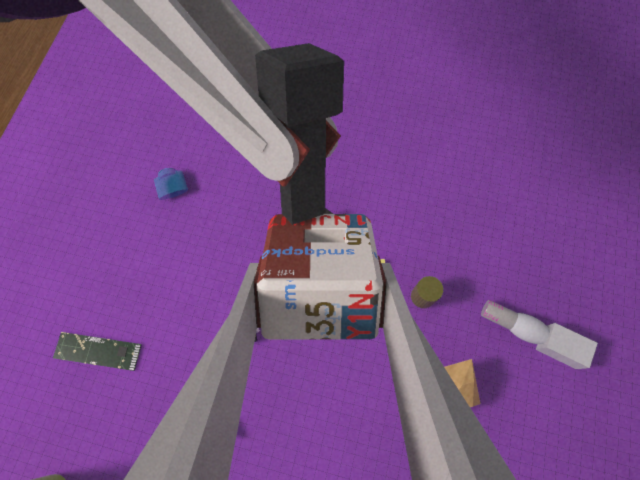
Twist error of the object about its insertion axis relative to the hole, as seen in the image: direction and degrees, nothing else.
counterclockwise 31°
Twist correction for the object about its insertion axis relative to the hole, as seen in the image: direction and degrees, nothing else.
clockwise 31°
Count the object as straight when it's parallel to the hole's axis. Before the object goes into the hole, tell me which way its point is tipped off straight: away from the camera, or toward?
Away
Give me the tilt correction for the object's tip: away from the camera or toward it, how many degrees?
Toward the camera, 5°
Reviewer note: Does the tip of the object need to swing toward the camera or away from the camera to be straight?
The tip needs to swing 5° toward the camera.
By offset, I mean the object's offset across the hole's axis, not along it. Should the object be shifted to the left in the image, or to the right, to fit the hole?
It should be shifted to the right.
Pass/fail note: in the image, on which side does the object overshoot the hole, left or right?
Left
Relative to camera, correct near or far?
Near
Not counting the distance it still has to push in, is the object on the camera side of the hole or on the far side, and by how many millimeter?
On the far side, 9.0 mm.
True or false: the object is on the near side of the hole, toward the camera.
False
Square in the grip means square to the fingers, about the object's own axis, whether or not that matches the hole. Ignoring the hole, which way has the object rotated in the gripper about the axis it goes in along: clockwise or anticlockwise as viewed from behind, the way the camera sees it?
clockwise
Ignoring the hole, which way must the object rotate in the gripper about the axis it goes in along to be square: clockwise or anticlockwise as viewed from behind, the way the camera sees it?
anticlockwise
